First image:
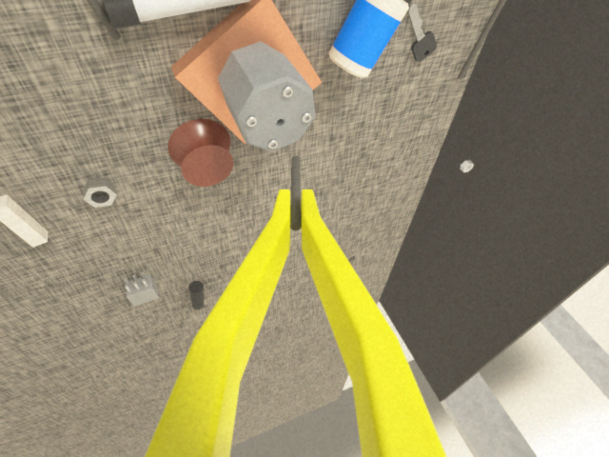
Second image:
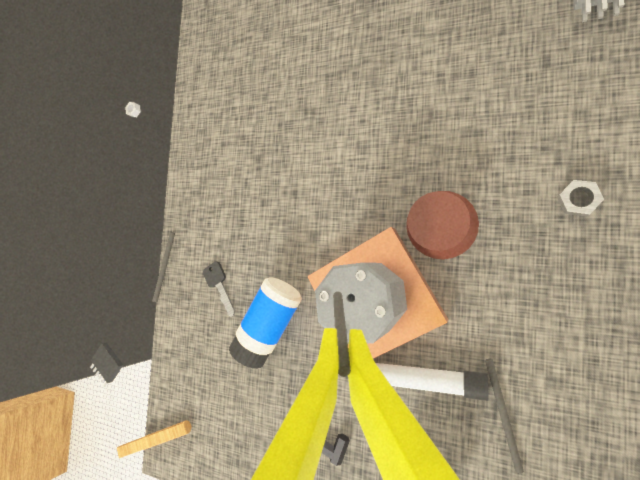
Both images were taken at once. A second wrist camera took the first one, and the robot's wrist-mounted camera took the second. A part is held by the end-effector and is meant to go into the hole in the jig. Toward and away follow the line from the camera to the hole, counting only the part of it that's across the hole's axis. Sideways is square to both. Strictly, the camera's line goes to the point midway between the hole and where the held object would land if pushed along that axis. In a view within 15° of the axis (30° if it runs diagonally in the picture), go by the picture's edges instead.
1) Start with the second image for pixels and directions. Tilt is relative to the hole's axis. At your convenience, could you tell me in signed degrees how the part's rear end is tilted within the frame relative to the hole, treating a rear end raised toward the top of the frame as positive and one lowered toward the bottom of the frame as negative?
-23°
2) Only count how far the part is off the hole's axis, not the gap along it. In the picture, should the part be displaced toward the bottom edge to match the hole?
Yes
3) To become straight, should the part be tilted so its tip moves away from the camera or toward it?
It should be tilted so its tip moves toward the camera.
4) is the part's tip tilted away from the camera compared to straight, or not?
yes
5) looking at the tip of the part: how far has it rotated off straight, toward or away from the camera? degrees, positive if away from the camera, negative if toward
+16°
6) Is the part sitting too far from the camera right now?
No
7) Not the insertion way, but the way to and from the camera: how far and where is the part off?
3 mm too close to the camera
